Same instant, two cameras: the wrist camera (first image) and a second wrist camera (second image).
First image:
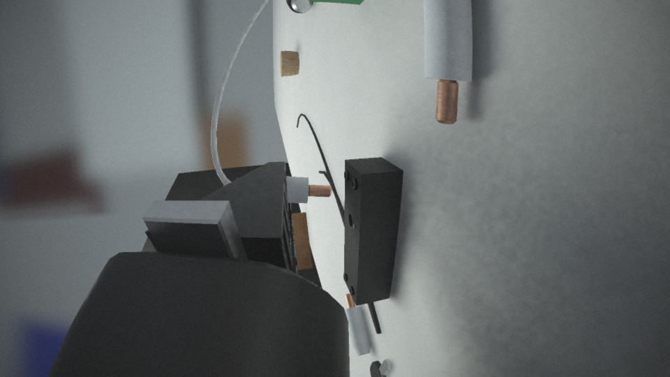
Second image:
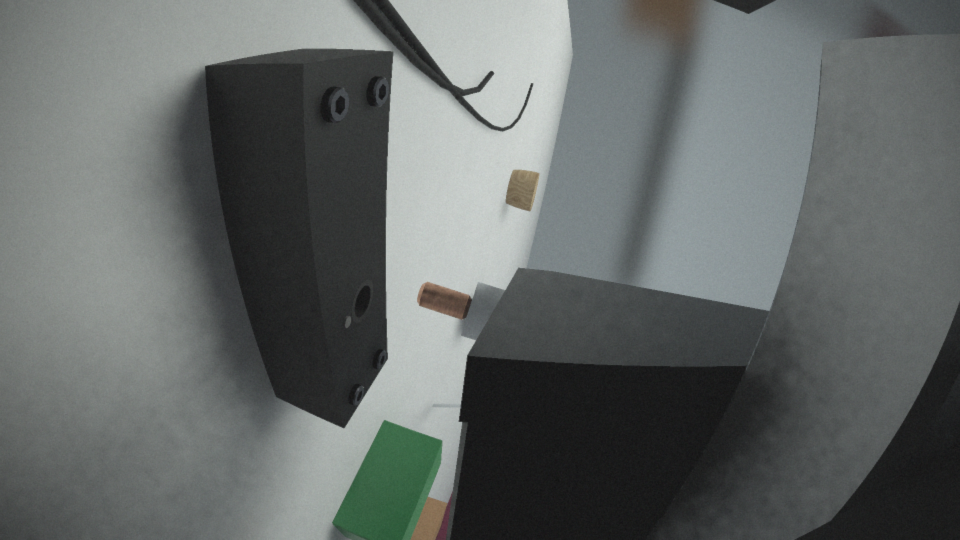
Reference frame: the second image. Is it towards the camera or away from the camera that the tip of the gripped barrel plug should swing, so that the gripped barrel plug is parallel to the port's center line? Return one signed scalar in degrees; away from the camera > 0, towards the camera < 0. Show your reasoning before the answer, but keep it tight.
Tip at (419, 292)
10 mm back along its center line: (464, 307)
If it were straight, that would be at (464, 305)
The difference has a component of 1.1 px away from the camera
At about 0.77 px/mm, that's 1.1 / 0.77 = 1.4 mm
Its back end leans asin(1.4 / 10) = 8° that way, so its tip points towards the camera
=> 8

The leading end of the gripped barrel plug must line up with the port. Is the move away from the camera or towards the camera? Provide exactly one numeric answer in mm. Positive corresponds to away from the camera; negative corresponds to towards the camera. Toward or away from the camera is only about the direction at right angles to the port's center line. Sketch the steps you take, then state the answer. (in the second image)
The second image: tip at (419, 292), port at (362, 301)
The first image: tip at (330, 191), port at (350, 220)
Let g be the gap along the axis, d the offset away from the second image's camera, and s the offset downward in the second image
s ≈ -4.8 mm
In the second image it looks 11.0 mm out along the axis: 0.92 g + 0.4 d + 0.02 s = 11.0
In the first image it looks -14.4 mm across the axis (down is positive): -0.94 d - 0.33 s = -14.4
Solving: g = 4.7 mm, d = 17.0 mm
=> -17.0

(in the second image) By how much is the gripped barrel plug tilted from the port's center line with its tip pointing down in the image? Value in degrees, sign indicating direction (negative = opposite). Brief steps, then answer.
Tip at (419, 292)
10 mm back along its center line: (464, 307)
If it were straight, that would be at (464, 305)
The difference has a component of 1.4 px down in the image
At about 4.79 px/mm, that's 1.4 / 4.79 = 0.3 mm
Its back end leans asin(0.3 / 10) = 2° that way, so its tip points up in the image
=> -2
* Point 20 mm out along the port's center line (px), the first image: (304, 225)
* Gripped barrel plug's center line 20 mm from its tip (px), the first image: (287, 189)
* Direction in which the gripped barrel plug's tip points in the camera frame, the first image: [0.98, 0.05, 0.17]
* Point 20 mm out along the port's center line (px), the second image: (472, 335)
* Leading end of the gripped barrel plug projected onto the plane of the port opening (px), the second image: (399, 286)
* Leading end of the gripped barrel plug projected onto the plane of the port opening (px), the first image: (340, 190)

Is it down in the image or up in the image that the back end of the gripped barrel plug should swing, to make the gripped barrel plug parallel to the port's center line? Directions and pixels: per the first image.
Down

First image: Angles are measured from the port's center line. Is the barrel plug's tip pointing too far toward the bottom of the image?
Yes
